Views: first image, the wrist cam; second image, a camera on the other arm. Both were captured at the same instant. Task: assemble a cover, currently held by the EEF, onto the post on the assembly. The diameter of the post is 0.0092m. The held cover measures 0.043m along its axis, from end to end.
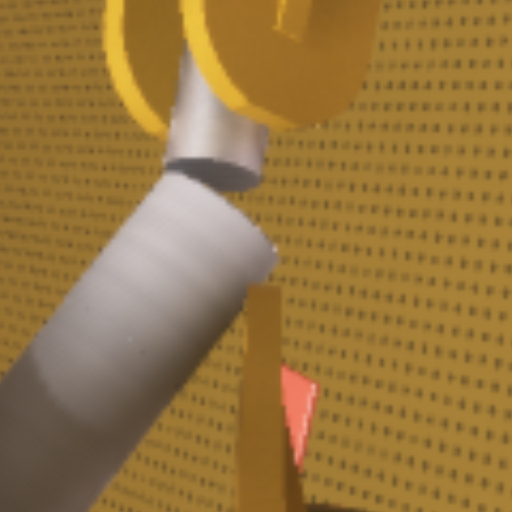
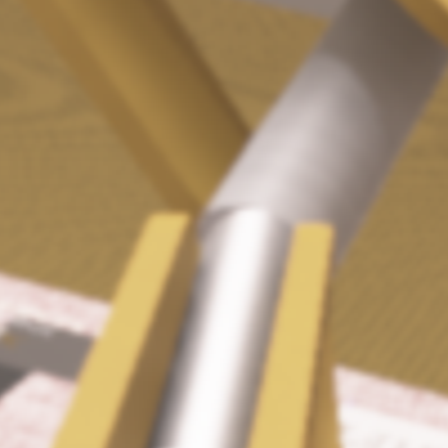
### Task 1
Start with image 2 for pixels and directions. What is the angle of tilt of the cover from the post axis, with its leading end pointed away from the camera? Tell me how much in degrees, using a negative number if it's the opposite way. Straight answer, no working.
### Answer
25
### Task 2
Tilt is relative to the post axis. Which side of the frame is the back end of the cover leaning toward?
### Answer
Right
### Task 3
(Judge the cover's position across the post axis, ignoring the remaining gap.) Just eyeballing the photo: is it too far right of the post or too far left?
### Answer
It's too far right.
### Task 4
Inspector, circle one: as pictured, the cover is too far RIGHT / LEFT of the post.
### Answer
Right
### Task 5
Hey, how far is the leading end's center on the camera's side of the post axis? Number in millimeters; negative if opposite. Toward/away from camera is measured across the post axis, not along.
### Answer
-2.2
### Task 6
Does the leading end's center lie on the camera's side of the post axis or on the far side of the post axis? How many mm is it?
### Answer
far side, 2.2 mm
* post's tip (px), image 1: (212, 175)
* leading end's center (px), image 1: (222, 216)
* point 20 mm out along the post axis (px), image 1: (177, 389)
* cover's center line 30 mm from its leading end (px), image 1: (12, 485)
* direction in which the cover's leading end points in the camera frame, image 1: [0.58, -0.73, 0.36]
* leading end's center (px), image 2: (260, 259)
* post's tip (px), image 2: (253, 254)
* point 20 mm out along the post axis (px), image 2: (276, 157)
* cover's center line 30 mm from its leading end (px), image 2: (384, 52)
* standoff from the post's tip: 3.2 mm
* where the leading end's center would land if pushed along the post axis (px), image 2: (256, 276)
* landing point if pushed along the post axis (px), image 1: (228, 183)
